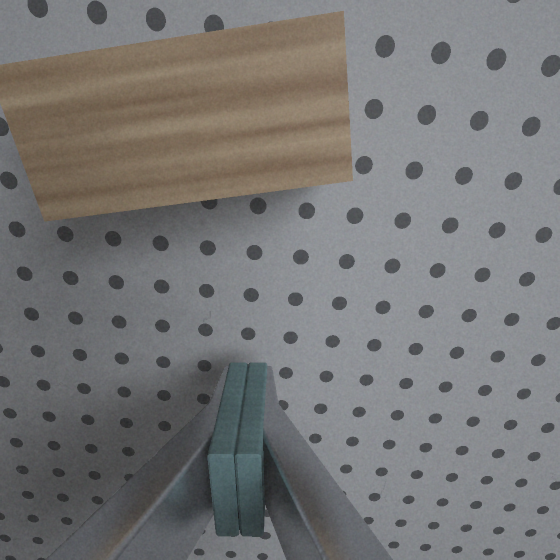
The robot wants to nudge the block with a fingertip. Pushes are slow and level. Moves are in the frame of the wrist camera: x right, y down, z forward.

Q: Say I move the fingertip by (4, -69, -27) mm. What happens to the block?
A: It slides, and turns counterclockwise by about 30° (seen from above).
